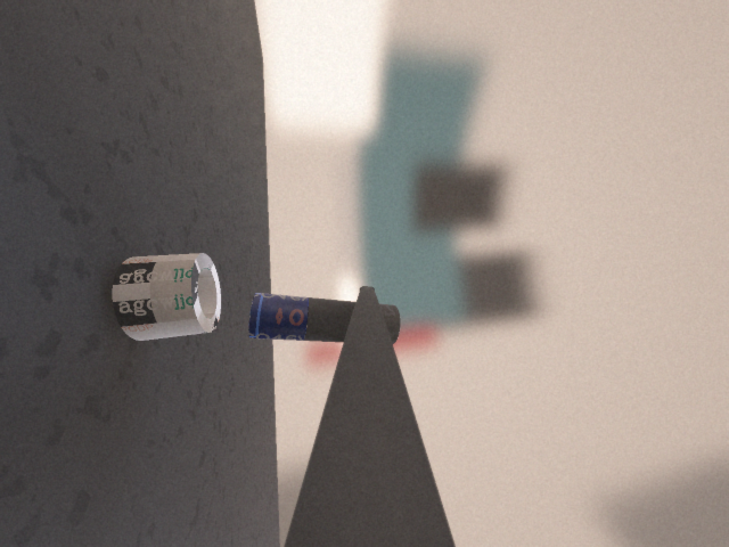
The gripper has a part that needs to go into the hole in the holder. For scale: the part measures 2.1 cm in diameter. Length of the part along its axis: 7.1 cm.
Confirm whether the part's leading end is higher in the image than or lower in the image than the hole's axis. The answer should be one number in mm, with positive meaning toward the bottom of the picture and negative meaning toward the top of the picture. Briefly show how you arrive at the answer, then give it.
Tip at (252, 315), hole at (208, 292)
Gap along the axis ≈ 17.0 mm
Pushed straight in, it lands at (211, 319)
Its miss has a component of 27.1 px toward the bottom of the picture
Scale that way ≈ 2.25 px/mm
Offset = 27.1 / 2.25 = 12.0 mm
Answer: +12.0

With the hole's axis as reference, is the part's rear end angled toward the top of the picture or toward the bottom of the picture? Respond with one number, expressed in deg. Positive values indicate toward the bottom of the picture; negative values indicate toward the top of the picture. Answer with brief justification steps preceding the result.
Tip at (252, 315)
50 mm back along its center line: (356, 322)
If it were straight, that would be at (358, 303)
The difference has a component of 18.9 px toward the bottom of the picture
At about 1.96 px/mm, that's 18.9 / 1.96 = 9.6 mm
Its rear end leans asin(9.6 / 50) = 11° that way, so its tip points toward the top of the picture
Answer: +11

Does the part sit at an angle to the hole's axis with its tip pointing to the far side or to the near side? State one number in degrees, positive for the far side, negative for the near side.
-3

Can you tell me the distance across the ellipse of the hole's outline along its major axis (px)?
52 px

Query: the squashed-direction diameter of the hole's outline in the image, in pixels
19 px

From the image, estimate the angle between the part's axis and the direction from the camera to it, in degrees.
83°

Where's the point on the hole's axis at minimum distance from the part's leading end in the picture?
(249, 289)
